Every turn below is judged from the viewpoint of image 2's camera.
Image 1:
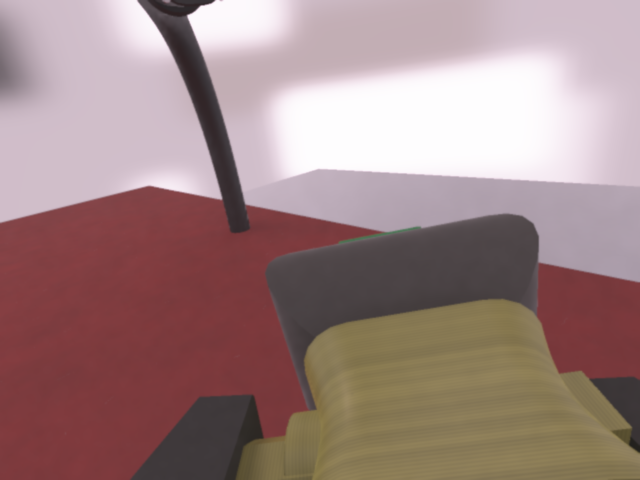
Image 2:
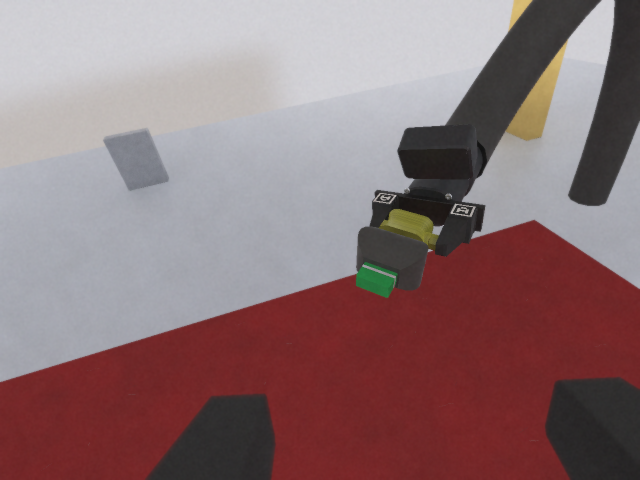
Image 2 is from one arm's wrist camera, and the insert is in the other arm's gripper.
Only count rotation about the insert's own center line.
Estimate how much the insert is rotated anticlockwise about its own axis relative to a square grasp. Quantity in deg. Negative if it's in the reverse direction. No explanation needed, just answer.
-7
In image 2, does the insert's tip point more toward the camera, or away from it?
Toward
